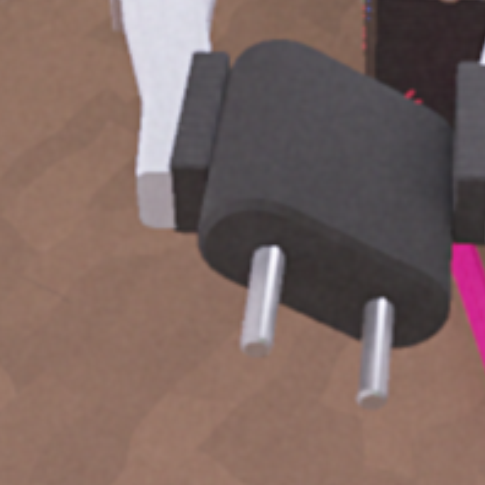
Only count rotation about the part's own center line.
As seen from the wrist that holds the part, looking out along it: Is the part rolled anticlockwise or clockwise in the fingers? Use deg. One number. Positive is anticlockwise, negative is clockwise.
31.5

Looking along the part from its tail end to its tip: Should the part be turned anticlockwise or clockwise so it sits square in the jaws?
Clockwise

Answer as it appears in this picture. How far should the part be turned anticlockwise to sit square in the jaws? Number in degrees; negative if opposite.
31.5
